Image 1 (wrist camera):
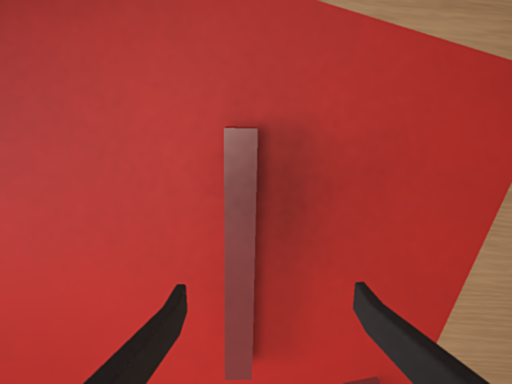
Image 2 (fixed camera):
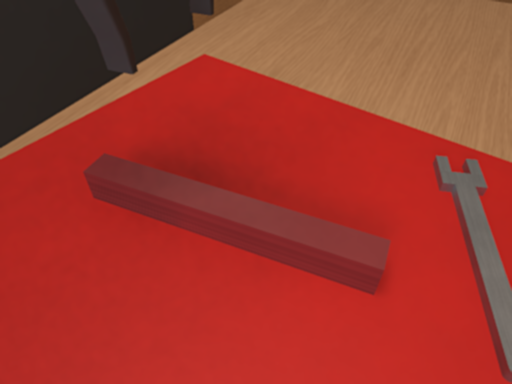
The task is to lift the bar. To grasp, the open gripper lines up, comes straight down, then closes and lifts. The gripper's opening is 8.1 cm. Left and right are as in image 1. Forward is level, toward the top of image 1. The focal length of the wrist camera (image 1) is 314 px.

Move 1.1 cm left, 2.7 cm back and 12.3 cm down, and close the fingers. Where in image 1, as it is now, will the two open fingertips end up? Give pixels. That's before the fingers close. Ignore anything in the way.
(202, 246) and (294, 245)

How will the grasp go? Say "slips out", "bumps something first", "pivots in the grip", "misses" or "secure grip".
secure grip
